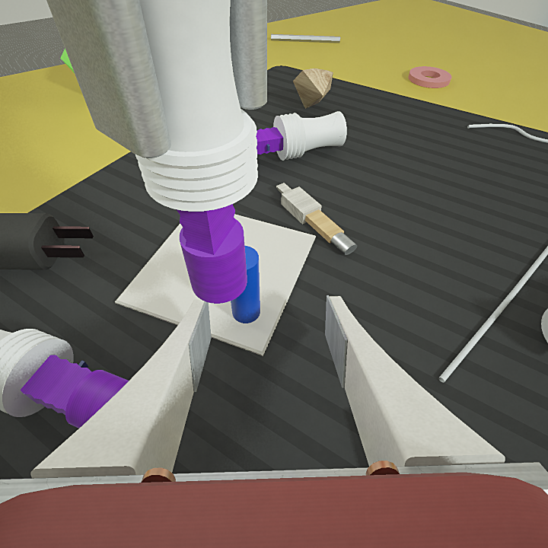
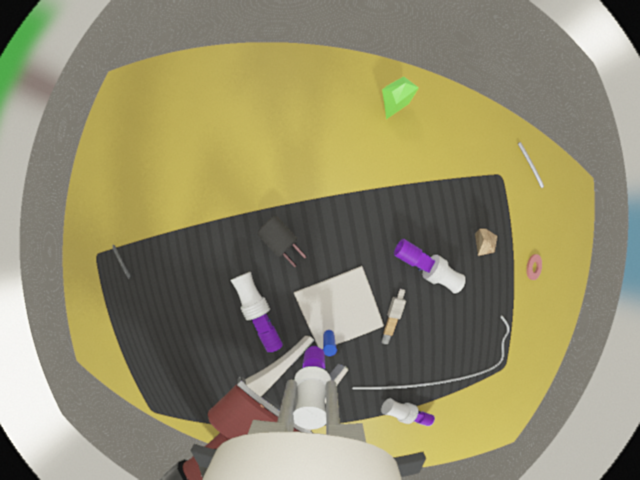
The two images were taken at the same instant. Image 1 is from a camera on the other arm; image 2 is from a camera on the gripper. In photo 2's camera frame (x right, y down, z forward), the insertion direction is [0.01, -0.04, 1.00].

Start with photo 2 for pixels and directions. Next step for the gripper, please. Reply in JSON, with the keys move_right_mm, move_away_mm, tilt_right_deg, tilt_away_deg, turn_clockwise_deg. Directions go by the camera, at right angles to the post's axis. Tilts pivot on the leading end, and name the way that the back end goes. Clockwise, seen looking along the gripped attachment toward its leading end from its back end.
{"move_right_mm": 13.6, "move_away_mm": -3.7, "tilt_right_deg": 0, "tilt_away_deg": 0, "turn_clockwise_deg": 0}
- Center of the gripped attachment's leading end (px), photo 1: (219, 281)
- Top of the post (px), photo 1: (241, 257)
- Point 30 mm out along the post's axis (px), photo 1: (236, 187)
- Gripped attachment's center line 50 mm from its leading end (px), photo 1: (196, 139)
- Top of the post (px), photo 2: (329, 350)
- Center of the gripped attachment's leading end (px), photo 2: (314, 354)
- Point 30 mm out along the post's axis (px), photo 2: (330, 368)
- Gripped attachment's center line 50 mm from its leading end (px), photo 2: (312, 388)
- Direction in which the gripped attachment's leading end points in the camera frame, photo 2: [0.01, -0.04, 1.00]
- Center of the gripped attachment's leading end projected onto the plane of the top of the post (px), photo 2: (314, 353)
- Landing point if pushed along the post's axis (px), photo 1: (220, 284)
